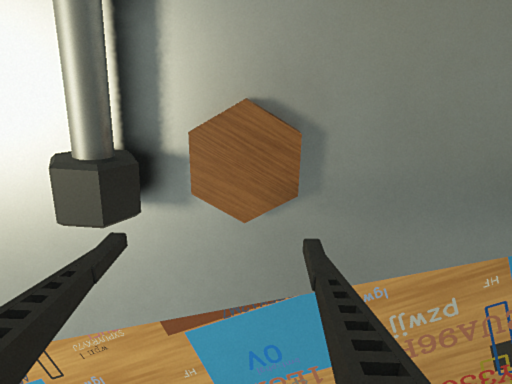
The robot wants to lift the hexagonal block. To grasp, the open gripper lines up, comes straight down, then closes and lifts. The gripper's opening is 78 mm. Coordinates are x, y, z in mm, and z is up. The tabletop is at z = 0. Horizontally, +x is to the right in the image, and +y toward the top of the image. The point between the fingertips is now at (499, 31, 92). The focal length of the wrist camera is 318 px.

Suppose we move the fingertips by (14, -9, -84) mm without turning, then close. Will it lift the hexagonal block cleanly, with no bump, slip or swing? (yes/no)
no
